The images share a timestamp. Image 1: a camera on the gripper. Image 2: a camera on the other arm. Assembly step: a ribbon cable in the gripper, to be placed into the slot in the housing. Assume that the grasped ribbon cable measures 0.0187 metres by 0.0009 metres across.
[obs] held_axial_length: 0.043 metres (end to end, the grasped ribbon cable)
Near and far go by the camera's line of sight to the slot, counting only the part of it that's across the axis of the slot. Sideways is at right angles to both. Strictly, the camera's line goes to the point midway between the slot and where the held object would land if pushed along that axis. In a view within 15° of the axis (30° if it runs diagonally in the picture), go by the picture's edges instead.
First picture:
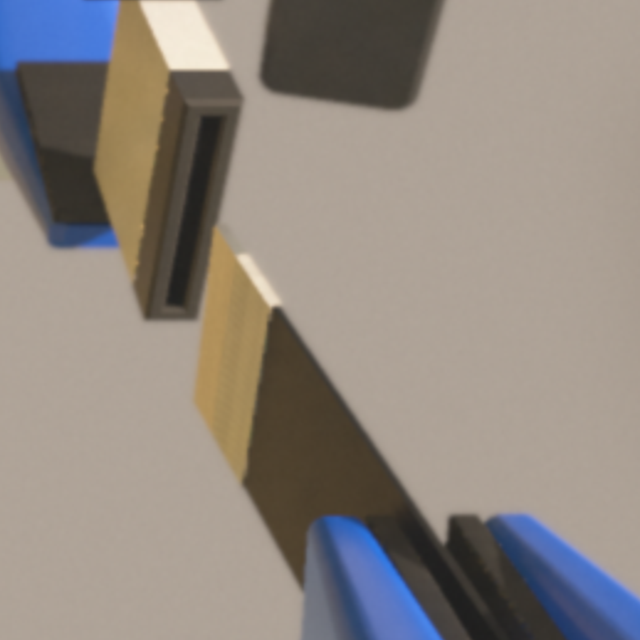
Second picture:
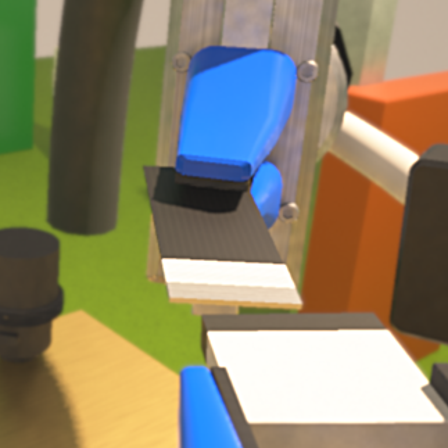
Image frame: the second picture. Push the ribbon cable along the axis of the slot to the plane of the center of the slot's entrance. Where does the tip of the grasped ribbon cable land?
(244, 323)
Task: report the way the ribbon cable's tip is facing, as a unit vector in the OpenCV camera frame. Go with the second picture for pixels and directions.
[-0.04, 0.46, -0.89]
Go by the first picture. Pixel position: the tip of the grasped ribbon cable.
(208, 315)
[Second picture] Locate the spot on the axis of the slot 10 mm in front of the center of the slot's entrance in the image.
(266, 294)
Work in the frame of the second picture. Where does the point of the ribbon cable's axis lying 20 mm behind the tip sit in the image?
(212, 231)
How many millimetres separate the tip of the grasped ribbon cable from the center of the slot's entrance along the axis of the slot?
5.9 mm
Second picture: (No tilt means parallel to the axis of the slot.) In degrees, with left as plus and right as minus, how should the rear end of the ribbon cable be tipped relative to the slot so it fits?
+4.1°
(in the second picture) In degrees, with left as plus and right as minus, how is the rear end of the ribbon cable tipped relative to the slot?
-4.1°
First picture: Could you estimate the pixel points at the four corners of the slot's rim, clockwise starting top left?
(201, 118), (223, 118), (184, 310), (164, 310)
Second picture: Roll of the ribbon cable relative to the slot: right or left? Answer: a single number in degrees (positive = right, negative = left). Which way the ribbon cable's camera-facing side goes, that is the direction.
+4.0
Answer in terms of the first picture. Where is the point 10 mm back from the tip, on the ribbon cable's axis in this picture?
(260, 400)
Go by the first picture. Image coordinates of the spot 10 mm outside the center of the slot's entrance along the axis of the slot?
(223, 296)
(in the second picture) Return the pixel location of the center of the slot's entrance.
(285, 328)
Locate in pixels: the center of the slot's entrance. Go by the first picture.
(192, 218)
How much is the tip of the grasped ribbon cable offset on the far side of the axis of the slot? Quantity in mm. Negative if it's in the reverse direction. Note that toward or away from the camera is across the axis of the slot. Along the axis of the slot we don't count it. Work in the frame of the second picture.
-3.1
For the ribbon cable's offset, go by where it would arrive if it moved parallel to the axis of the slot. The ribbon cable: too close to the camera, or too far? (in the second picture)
Too close
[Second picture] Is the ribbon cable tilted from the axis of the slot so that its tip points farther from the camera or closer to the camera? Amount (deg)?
7.2° farther
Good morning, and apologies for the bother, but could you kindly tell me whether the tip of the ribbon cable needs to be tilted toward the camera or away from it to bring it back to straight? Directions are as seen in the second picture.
Toward
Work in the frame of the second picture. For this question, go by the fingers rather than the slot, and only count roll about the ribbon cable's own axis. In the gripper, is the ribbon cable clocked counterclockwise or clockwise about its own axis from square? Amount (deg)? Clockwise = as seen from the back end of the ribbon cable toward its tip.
0.0°
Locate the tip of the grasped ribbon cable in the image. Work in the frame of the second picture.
(235, 303)
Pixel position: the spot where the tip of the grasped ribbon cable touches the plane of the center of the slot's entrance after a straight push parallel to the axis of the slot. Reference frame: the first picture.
(191, 270)
